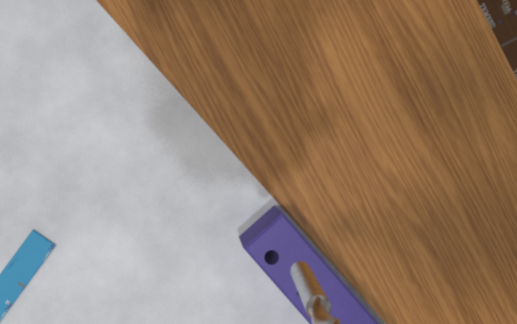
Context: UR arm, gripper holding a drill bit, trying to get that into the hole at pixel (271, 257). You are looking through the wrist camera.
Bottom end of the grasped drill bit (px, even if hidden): (300, 270)
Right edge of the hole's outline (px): (279, 257)
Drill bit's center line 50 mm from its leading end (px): (321, 314)
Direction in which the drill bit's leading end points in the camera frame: [0.00, -0.01, 1.00]
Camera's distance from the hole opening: 30.4 cm
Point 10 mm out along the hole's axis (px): (274, 261)
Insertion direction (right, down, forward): [-0.07, 0.01, 1.00]
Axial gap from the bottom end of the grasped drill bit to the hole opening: 0.082 m
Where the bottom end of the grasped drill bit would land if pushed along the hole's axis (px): (272, 234)
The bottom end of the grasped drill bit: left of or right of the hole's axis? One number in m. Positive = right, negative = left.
0.000
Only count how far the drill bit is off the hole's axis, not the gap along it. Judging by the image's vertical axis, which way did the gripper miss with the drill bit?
Up
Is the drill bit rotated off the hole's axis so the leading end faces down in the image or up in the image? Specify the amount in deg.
Up, 1.5 degrees
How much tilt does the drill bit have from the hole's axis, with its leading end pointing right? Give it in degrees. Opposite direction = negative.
4.0
